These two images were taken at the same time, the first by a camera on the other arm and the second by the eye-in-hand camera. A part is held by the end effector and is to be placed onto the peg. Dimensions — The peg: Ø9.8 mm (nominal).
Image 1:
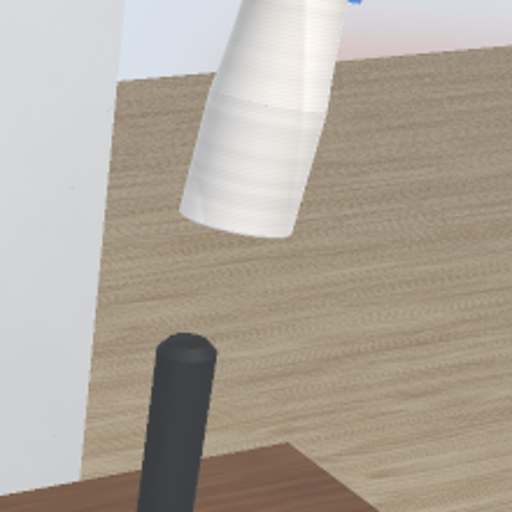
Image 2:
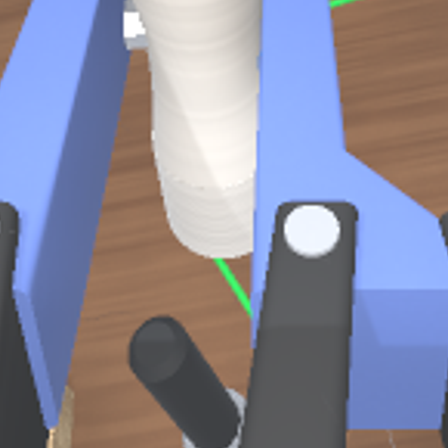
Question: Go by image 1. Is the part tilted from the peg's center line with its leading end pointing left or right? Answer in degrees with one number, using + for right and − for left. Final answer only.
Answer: -7
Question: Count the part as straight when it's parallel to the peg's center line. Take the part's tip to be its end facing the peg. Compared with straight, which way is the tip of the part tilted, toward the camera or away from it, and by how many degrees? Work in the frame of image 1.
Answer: Toward the camera, 8°
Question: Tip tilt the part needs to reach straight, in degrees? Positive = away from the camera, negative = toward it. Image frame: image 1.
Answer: +8°
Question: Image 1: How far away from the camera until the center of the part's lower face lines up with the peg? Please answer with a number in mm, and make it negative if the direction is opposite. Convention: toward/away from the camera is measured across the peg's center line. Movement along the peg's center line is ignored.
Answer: -20.3
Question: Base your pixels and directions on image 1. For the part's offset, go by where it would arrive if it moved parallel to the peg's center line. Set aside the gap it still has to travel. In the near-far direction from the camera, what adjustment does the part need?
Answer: Move it nearer the camera.
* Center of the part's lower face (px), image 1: [234, 223]
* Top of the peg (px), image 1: [188, 340]
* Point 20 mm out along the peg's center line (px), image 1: [205, 216]
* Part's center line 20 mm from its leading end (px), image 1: [269, 95]
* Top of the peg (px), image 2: [154, 344]
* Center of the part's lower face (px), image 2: [226, 200]
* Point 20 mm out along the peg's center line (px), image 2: [113, 290]
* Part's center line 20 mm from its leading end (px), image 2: [216, 126]
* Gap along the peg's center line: 12.9 mm
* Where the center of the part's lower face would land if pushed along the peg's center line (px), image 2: [245, 237]
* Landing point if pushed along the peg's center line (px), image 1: [223, 298]
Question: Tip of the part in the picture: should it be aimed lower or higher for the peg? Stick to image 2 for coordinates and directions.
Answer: higher
